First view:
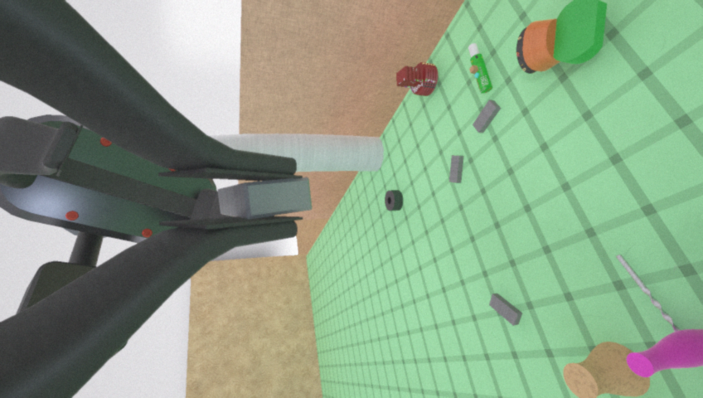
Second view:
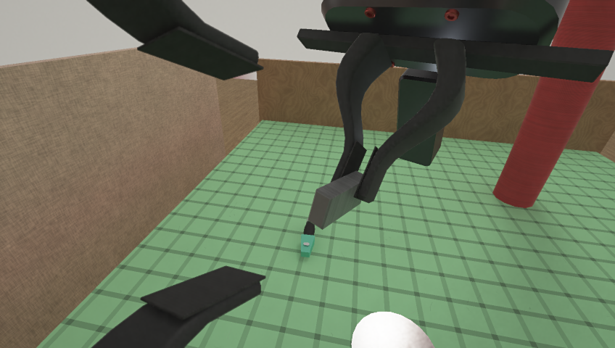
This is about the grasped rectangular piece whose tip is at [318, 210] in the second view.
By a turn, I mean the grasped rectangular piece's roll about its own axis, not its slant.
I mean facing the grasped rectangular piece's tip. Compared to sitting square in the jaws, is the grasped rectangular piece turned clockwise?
yes
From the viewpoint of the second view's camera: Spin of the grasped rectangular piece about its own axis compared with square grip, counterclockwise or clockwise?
clockwise
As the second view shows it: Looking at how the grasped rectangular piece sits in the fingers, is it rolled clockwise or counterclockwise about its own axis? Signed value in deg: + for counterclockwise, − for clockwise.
-6
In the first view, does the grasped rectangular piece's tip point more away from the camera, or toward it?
away
